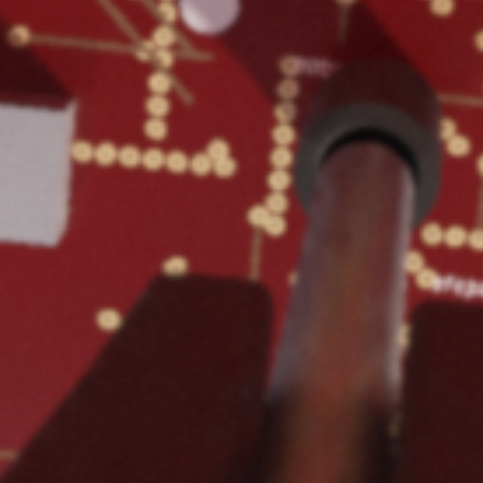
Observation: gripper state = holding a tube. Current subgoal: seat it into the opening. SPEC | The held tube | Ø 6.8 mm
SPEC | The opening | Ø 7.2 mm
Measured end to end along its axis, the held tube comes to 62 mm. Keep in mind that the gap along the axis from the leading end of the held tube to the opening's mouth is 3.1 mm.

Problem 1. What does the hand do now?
It's lined up and straight, so push it straight in.
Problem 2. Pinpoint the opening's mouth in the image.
(366, 174)
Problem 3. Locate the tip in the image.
(364, 189)
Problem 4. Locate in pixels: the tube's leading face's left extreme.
(316, 182)
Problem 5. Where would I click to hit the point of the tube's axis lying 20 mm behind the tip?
(347, 300)
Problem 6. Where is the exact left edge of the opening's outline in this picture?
(318, 166)
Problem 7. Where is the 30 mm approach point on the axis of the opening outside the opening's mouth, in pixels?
(338, 347)
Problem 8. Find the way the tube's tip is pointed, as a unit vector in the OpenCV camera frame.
[-0.01, -0.18, 0.98]
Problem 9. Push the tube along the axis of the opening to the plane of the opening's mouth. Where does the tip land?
(366, 175)
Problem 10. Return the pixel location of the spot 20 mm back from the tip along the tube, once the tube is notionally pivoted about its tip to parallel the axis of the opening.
(345, 300)
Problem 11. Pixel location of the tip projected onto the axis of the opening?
(364, 188)
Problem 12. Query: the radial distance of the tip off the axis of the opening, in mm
0.0
